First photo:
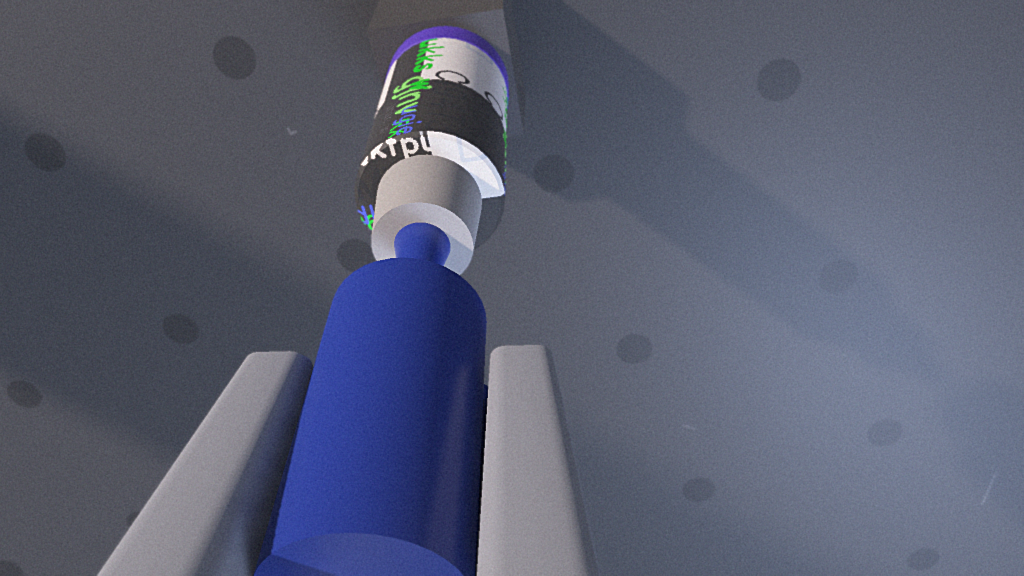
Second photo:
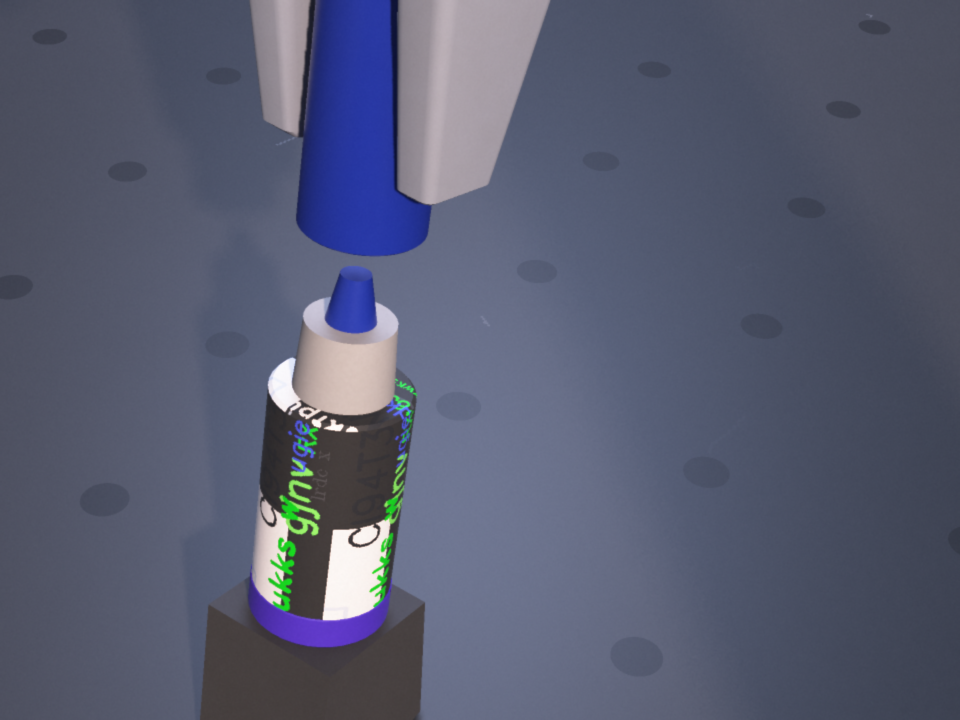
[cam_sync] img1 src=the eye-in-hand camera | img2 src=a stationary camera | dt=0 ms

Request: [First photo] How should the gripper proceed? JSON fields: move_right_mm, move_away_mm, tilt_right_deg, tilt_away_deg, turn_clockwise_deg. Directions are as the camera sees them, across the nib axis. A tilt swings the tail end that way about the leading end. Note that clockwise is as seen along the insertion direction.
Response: {"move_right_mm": 0.1, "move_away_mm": 0.0, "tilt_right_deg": 0, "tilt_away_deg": 0, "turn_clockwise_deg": 0}
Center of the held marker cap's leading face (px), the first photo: (409, 318)
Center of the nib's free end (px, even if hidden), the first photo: (416, 280)
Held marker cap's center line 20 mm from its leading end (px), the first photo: (389, 441)
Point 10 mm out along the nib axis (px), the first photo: (408, 329)
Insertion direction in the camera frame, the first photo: [0.01, -0.61, 0.79]
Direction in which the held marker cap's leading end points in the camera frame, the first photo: [0.00, -0.61, 0.79]
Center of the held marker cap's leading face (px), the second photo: (362, 225)
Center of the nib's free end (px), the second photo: (356, 273)
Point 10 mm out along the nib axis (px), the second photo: (363, 213)
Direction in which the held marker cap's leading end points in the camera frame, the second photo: [-0.14, 0.85, 0.51]
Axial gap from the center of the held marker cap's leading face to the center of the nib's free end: 0.80 cm
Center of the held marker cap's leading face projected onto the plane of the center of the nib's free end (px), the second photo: (356, 274)
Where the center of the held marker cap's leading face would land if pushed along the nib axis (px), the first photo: (415, 279)
